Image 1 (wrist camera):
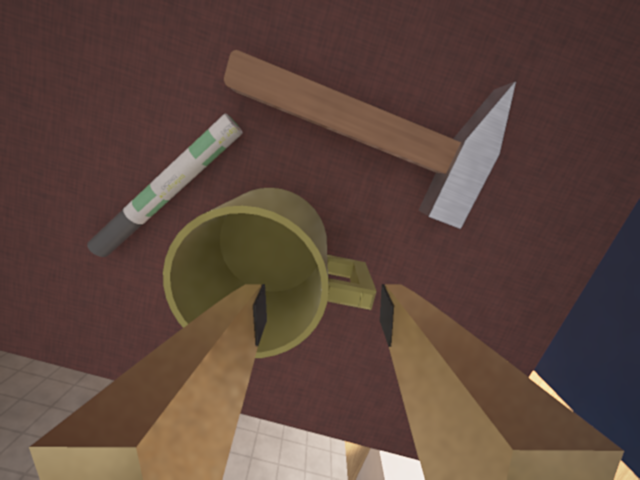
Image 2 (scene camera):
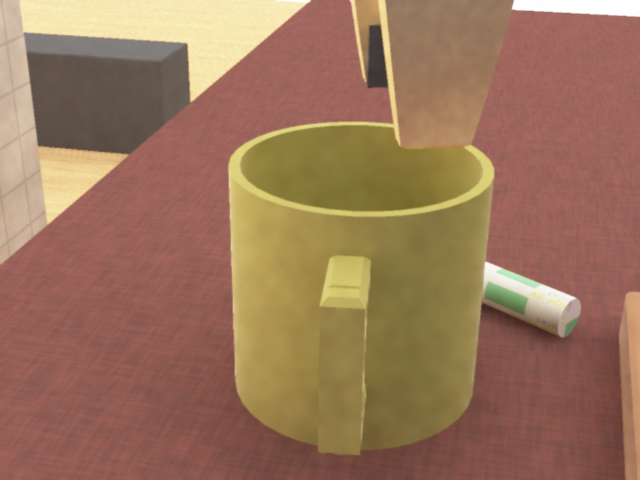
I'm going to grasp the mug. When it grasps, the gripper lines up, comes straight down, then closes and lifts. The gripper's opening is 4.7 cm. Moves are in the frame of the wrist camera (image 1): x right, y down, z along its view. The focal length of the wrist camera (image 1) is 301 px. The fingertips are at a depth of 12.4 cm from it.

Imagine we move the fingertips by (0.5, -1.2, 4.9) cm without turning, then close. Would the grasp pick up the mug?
Yes

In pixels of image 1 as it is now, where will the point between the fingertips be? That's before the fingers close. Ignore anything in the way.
(330, 263)

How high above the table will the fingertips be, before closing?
6.1 cm
